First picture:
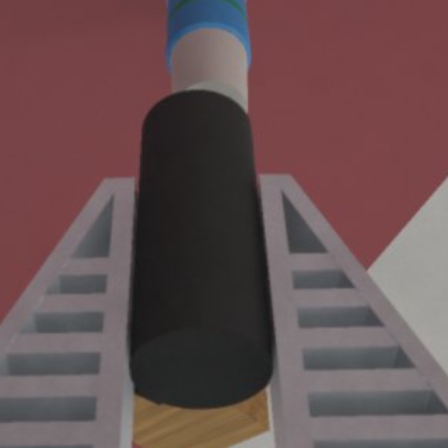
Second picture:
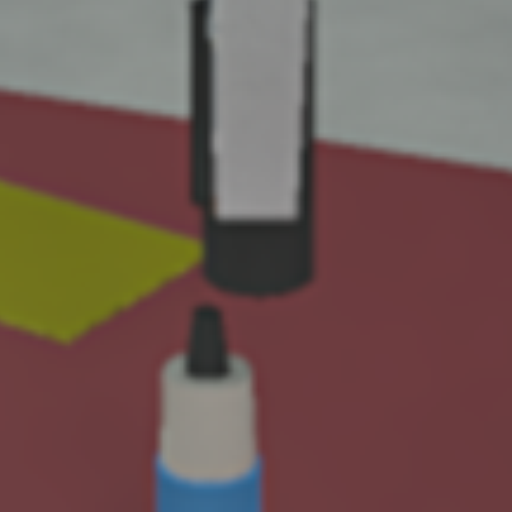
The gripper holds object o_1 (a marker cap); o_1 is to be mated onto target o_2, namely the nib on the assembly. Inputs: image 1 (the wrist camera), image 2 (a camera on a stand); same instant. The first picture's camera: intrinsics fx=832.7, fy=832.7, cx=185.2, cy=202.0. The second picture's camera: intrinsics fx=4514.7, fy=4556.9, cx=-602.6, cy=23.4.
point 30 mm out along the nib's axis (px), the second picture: (205, 119)
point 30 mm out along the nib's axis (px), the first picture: (218, 297)
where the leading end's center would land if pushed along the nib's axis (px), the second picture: (258, 302)
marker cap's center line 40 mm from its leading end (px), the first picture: (200, 357)
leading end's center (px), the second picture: (258, 273)
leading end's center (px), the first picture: (196, 132)
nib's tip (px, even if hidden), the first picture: (212, 149)
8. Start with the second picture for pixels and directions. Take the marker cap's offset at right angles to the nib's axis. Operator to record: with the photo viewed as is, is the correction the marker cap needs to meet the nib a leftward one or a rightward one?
Leftward
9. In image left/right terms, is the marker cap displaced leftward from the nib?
No
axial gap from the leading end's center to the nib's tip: 4.6 mm
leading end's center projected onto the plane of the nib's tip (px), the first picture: (196, 112)
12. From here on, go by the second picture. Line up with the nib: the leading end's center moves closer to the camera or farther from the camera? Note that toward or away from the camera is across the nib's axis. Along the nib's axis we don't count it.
closer
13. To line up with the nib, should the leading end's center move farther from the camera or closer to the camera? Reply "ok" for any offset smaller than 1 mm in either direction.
closer
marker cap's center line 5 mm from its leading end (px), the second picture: (258, 242)
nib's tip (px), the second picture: (207, 310)
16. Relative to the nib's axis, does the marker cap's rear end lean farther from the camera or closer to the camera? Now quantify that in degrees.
0°
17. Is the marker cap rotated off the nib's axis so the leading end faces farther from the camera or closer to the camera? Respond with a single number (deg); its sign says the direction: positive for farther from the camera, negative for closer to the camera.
0
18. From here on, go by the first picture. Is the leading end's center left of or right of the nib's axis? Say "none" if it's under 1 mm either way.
left
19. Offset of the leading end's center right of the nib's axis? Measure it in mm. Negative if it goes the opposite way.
-2.3
